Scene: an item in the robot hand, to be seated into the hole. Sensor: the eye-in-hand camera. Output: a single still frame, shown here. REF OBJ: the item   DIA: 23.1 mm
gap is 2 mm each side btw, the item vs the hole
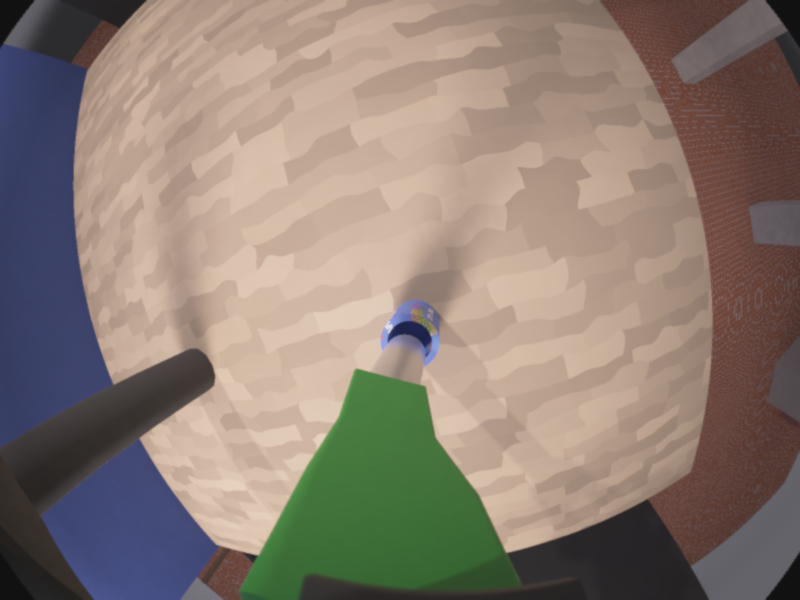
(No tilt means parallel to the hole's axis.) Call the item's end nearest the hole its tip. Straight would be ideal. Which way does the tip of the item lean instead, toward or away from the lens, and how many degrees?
Away from the lens, 3°
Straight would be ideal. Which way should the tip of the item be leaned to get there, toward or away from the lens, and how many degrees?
Toward the lens, 3°
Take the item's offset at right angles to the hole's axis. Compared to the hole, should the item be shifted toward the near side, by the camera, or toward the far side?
Toward the near side, 3.4 mm.
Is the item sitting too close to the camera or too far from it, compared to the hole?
Too far
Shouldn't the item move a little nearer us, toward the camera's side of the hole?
Yes
